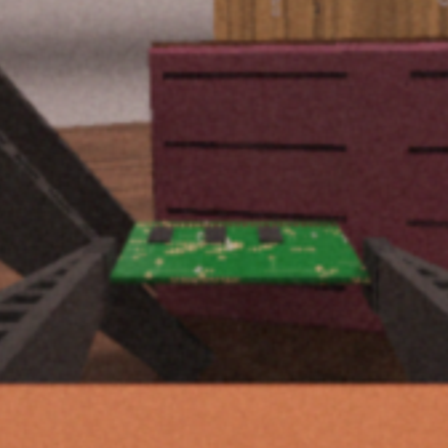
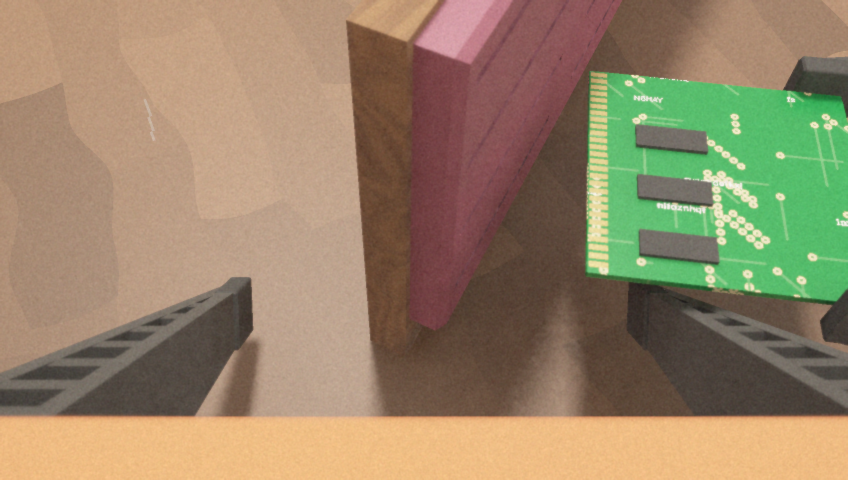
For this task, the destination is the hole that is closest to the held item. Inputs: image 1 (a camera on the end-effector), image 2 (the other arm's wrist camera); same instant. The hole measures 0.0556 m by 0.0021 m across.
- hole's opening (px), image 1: [253, 215]
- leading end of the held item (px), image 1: [235, 225]
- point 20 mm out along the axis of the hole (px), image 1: [231, 229]
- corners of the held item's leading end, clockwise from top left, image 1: [139, 223], [332, 223], [332, 228], [139, 228]
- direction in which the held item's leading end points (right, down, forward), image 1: [0.00, -0.17, 0.98]
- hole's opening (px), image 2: [515, 137]
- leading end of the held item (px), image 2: [587, 164]
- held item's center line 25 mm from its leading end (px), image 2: [708, 177]
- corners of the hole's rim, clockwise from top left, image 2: [562, 54], [560, 61], [461, 234], [461, 228]
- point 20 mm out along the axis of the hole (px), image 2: [604, 171]
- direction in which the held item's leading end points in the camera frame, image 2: [-0.99, -0.11, 0.06]
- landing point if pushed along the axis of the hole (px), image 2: [515, 137]
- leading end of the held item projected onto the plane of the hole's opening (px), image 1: [253, 214]
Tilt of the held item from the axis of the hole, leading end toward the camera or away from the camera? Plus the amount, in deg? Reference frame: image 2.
13° toward
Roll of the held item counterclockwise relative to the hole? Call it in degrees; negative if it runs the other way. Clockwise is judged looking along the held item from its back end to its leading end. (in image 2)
-1
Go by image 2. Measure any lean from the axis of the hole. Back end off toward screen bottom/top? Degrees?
Toward screen top, 14°
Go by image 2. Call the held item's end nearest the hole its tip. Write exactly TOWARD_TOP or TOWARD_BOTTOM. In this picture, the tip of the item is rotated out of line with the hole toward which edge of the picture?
TOWARD_BOTTOM
